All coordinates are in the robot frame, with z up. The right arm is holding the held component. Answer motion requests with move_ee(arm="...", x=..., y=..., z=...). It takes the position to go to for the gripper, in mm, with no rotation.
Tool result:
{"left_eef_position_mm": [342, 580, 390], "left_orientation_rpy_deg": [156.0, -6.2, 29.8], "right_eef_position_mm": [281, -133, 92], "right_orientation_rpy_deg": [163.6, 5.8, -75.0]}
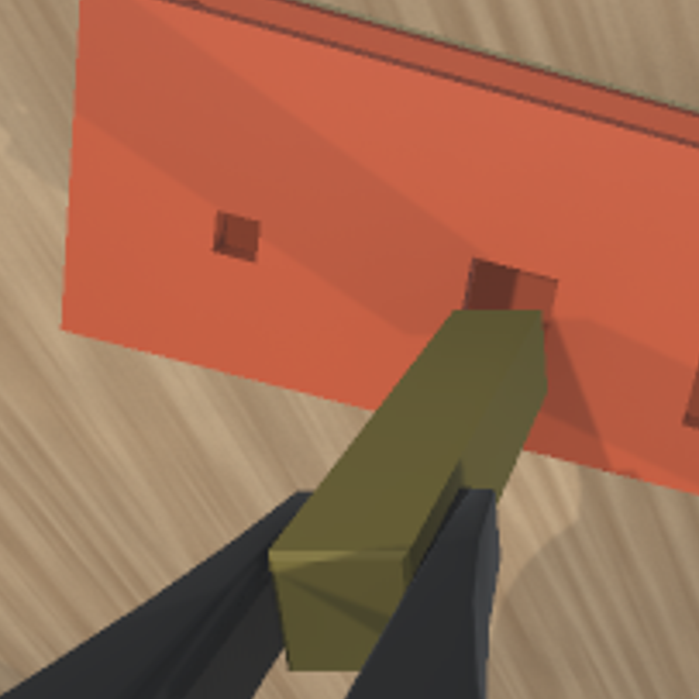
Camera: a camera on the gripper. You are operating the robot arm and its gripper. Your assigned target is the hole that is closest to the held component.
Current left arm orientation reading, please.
[156.0, -6.2, 29.8]
